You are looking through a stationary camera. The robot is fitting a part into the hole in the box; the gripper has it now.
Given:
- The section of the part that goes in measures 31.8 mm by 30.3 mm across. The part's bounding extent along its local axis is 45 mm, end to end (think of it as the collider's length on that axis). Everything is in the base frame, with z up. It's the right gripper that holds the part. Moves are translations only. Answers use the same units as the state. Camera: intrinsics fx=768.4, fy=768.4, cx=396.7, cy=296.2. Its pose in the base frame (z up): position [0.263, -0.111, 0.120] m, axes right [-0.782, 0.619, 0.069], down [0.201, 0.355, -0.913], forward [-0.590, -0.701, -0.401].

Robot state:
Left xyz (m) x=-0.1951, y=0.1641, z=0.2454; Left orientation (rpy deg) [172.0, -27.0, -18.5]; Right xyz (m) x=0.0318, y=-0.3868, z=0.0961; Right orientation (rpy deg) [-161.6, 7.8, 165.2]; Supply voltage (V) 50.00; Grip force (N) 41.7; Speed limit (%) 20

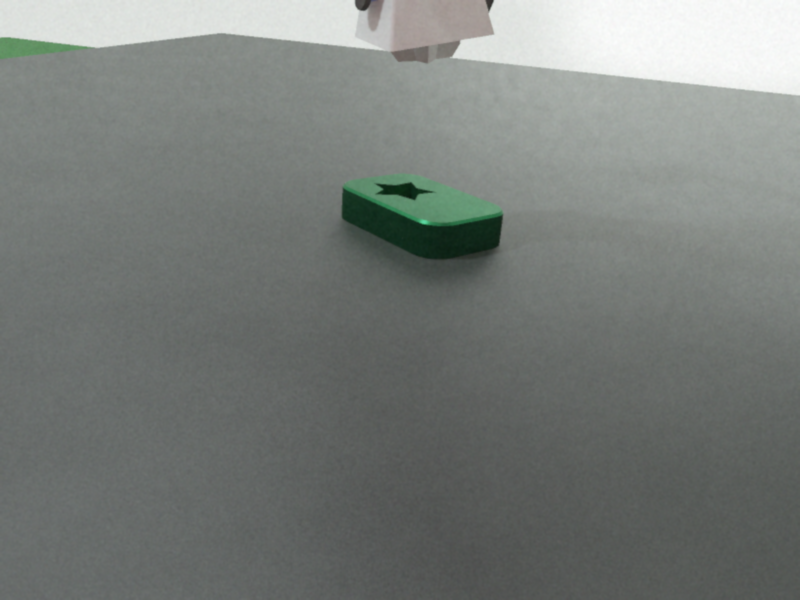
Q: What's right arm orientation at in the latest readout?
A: [-161.6, 7.8, 165.2]
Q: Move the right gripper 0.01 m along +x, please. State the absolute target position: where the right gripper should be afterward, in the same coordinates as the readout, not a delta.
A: x=0.0418, y=-0.3868, z=0.0961
